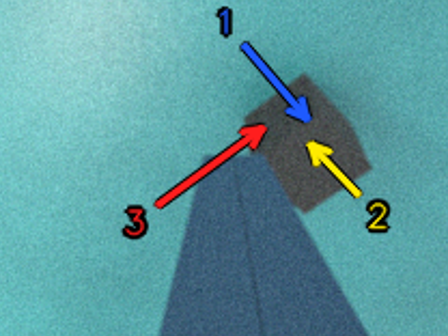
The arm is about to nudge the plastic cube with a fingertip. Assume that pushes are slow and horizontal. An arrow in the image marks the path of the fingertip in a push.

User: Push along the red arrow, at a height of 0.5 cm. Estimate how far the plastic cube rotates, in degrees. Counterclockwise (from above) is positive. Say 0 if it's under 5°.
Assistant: -36
